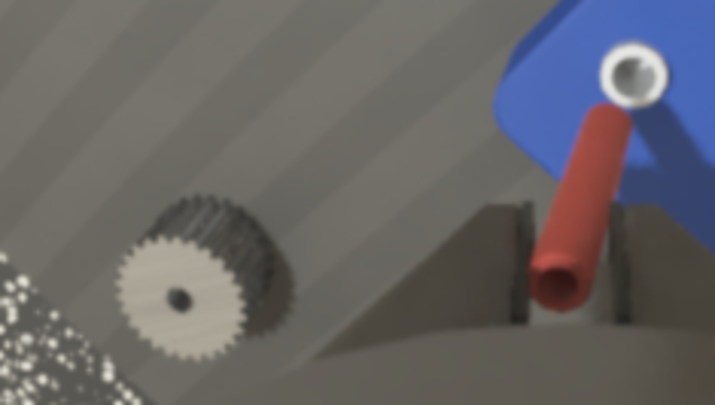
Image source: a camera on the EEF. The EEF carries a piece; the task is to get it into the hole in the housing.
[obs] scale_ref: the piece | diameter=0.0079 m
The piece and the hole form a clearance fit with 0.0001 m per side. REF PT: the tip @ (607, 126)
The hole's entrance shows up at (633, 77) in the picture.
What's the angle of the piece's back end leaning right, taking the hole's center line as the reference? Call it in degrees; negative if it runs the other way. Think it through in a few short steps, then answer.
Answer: Tip at (607, 126)
50 mm back along its center line: (561, 274)
If it were straight, that would be at (590, 276)
The difference has a component of 29.2 px left
At about 8.4 px/mm, that's 29.2 / 8.4 = 3.5 mm
Its back end leans asin(3.5 / 50) = 4° that way, so its tip points right
So: -4
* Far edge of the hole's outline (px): (631, 99)
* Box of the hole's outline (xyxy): [610, 55, 656, 99]
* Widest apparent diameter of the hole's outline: 46 px
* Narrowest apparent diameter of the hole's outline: 43 px
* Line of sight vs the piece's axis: 22°
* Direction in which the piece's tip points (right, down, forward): [0.14, -0.45, 0.88]
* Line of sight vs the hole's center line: 18°
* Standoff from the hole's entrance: 22.0 mm
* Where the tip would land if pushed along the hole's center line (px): (613, 81)
